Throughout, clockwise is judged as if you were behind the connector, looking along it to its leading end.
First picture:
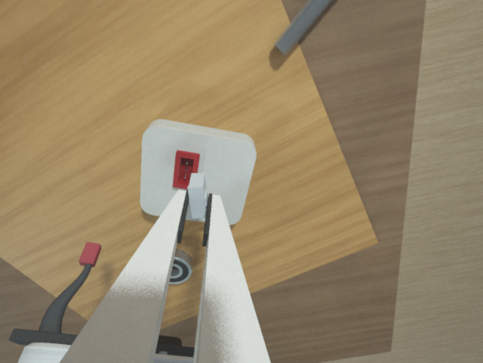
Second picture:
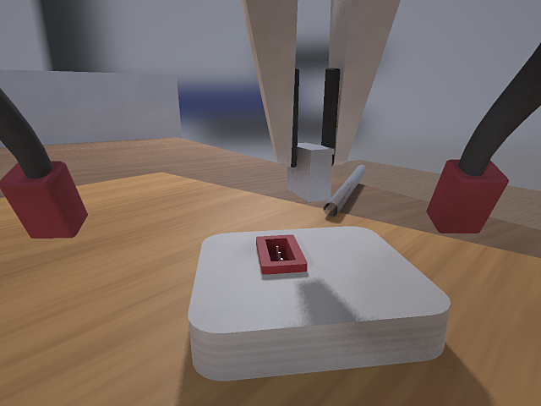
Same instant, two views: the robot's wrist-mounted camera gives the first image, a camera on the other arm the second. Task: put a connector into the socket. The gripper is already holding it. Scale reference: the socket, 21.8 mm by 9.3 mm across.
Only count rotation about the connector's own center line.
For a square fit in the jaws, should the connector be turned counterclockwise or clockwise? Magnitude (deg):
Clockwise, 13°
